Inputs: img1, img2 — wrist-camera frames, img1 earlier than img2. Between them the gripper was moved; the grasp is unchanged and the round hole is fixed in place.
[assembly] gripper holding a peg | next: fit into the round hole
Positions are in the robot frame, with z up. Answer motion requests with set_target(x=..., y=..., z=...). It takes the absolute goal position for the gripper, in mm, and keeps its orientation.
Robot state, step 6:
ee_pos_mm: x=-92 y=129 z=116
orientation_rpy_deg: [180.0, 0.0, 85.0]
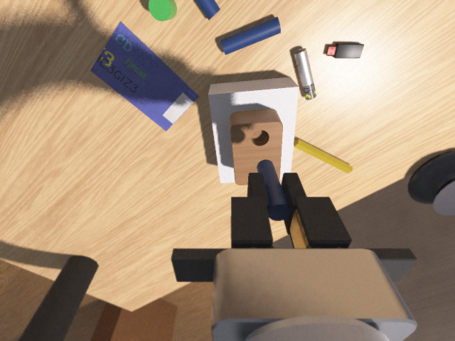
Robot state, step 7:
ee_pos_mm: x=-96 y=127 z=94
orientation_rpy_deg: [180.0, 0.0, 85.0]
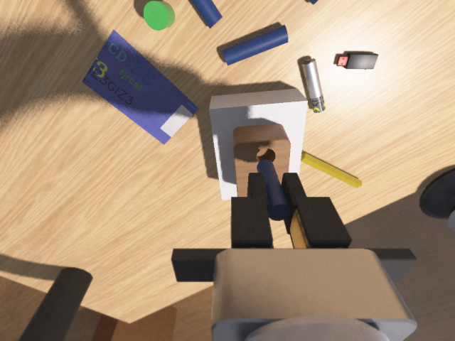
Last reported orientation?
[180.0, 0.0, 85.0]
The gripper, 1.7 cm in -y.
set_target(x=-96, y=110, z=94)
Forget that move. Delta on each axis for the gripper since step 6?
x=-4 y=-2 z=-22
